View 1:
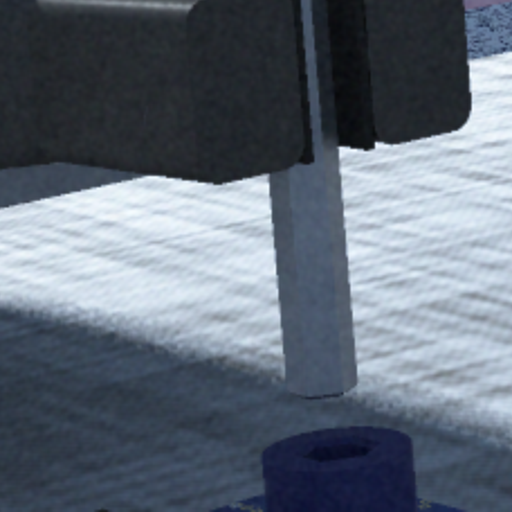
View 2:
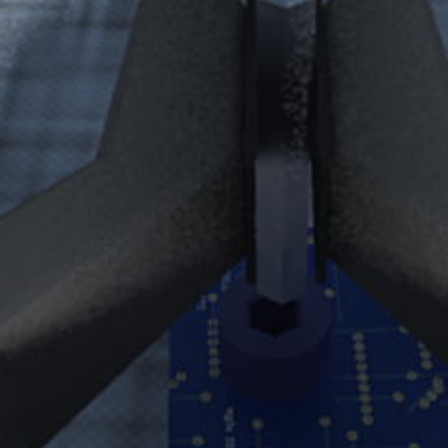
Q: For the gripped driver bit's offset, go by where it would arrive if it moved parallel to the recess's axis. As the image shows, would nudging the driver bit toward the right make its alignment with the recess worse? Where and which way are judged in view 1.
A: No
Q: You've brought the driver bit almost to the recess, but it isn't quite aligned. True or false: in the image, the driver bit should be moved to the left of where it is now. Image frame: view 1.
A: False
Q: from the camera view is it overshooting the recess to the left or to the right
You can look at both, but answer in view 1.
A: to the left
